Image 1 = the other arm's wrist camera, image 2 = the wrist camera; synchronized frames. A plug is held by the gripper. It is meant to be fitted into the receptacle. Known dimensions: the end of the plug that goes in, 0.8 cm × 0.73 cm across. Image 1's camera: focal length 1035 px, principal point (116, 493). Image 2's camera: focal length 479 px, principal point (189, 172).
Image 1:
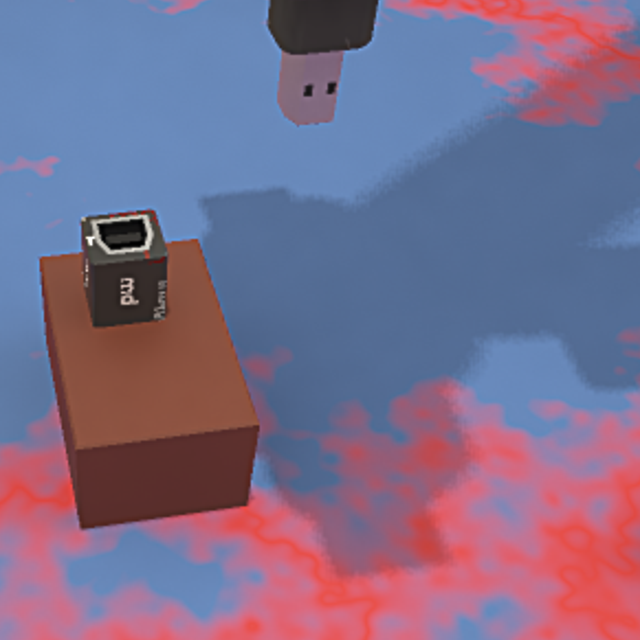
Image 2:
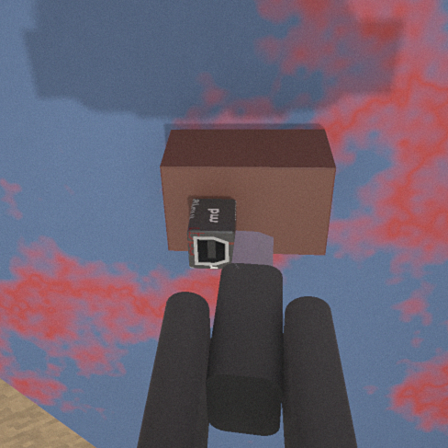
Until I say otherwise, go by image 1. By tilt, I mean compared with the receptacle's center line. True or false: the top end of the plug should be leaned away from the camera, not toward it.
False
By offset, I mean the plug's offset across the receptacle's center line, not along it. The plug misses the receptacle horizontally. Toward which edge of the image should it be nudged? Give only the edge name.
left
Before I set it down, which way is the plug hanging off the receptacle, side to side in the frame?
Right
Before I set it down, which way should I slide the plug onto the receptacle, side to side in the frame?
Left
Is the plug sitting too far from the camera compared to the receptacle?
No
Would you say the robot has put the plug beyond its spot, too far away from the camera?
No
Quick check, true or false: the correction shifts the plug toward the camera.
False
